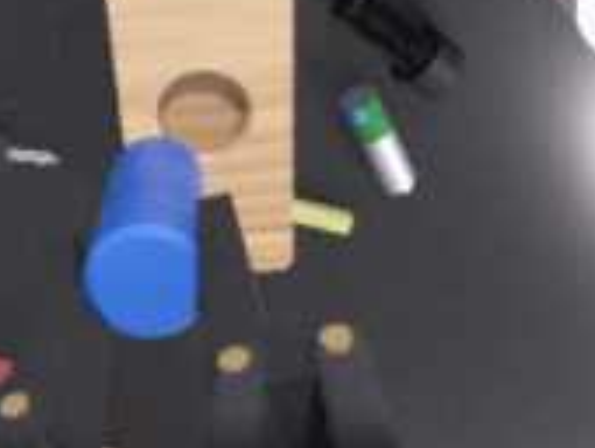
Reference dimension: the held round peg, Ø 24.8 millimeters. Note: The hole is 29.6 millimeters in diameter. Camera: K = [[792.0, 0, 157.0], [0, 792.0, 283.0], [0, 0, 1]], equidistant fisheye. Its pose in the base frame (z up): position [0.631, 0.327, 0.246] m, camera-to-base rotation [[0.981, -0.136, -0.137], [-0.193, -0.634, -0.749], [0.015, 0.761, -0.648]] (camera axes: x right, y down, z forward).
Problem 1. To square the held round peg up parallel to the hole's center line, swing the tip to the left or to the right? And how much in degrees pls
1 degree left
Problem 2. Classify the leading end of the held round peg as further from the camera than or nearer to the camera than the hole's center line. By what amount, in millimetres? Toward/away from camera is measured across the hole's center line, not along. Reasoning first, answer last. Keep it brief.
Tip at [157, 179], hole at [202, 116]
Gap along the axis ≈ 42.9 mm
Pushed straight in, it lands at [158, 109]
Its miss has a component of 9.1 px nearer to the camera
Scale that way ≈ 2.84 px/mm
Offset = 9.1 / 2.84 = 3.2 mm
So: 3.2 mm nearer
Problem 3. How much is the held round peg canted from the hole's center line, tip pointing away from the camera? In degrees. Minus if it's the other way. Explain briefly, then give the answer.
If it were straight, the held round peg would be seen about 31° from end-on
It's seen about 18° from end-on
Its back end leans 31 - 18 = 13° nearer to the camera, so its tip points further from the camera
So: 13
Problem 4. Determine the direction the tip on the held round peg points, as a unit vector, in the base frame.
[-0.03, -0.41, -0.91]
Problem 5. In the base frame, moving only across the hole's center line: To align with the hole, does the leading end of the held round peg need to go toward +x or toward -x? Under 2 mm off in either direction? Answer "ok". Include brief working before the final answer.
Move to the right ≈ 13.8 mm, along [0.99, -0.13, 0.00]
Move further from the camera ≈ 3.2 mm, along [-0.13, -0.97, 0.20]
x: 13.8 × 0.99 + 3.2 × -0.13 = 13.2 mm
So: +x
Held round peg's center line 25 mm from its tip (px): [154, 211]
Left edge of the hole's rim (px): [155, 118]
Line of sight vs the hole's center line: 26 degrees
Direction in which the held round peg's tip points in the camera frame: [0.03, -0.43, 0.90]
